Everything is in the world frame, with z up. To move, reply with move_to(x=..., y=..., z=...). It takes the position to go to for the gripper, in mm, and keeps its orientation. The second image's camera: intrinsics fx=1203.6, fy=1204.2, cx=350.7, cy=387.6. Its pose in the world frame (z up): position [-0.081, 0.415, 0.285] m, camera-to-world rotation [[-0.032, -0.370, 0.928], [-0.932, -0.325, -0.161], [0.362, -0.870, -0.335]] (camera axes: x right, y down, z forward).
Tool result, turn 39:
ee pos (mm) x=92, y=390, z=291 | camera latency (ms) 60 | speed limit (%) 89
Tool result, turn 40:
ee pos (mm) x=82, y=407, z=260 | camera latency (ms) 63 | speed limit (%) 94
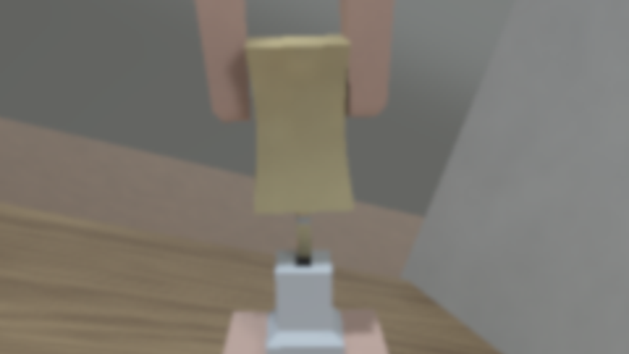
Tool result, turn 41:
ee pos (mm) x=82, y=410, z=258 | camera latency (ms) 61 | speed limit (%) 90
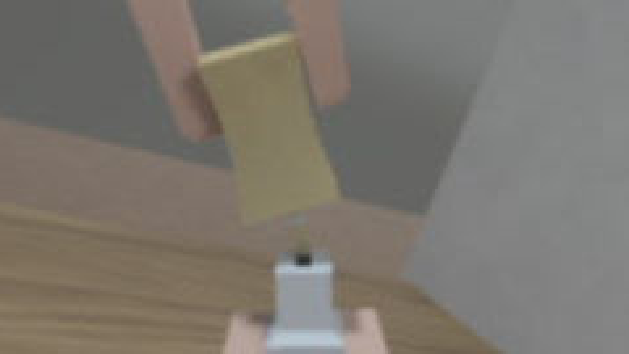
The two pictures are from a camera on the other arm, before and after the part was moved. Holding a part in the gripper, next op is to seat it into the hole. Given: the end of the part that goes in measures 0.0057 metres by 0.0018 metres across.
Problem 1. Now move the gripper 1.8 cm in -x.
move_to(x=64, y=410, z=258)
